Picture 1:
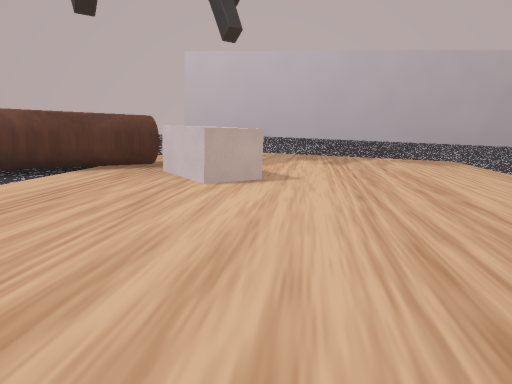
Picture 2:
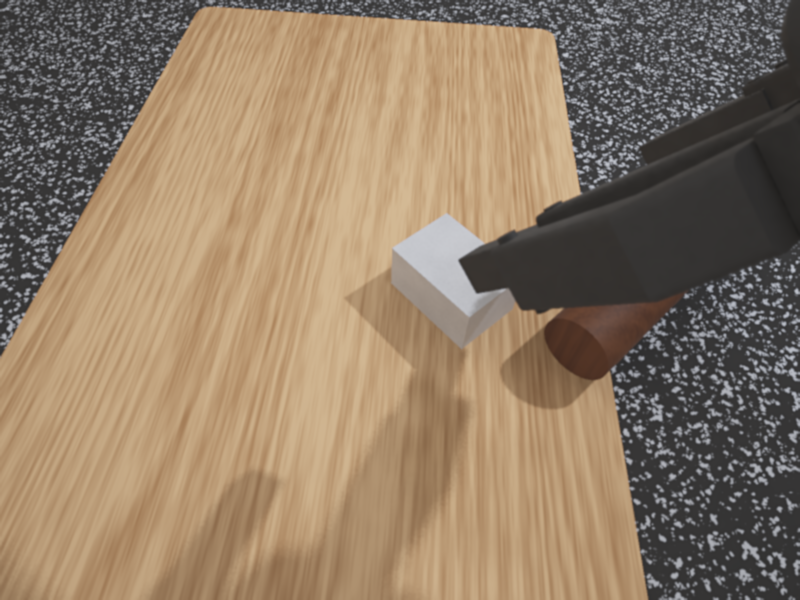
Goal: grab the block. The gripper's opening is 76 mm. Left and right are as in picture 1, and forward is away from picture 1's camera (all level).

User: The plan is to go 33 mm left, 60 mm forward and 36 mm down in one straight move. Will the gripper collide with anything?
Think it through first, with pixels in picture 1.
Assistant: Path of the gripper's tip: [167, 21] to [144, 93]
Height above the table: 84 mm to 48 mm
Nothing is in the way.
Answer: No
